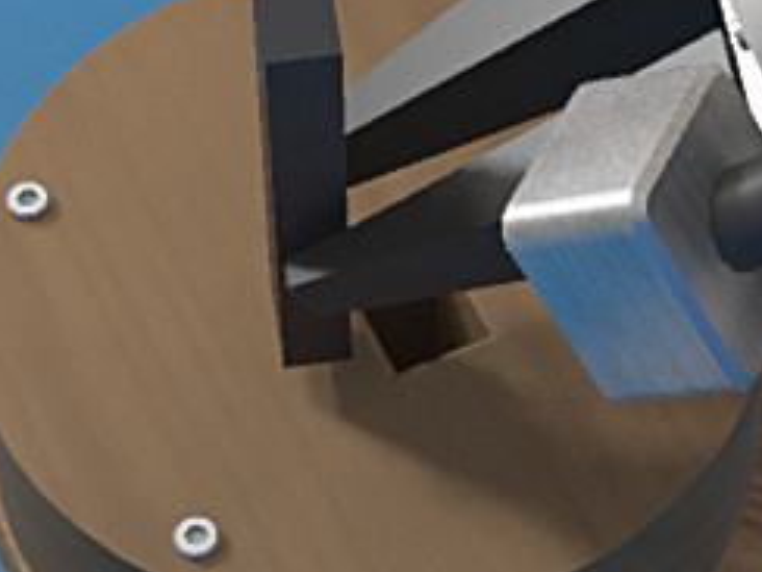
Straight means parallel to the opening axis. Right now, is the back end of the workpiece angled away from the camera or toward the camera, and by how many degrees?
Toward the camera, 2 degrees

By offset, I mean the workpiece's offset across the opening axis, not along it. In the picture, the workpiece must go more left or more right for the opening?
More right

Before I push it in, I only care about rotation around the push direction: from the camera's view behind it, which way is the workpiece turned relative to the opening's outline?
Clockwise

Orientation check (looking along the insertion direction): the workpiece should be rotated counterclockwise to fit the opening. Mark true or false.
True

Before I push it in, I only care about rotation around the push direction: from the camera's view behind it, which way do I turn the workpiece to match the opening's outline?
Counterclockwise

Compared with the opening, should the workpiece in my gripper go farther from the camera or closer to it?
It should go farther from the camera.

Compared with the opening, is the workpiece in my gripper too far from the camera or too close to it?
It's too close to the camera.

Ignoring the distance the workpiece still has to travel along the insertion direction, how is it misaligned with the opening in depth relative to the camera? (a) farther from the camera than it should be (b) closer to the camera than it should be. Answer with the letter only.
b
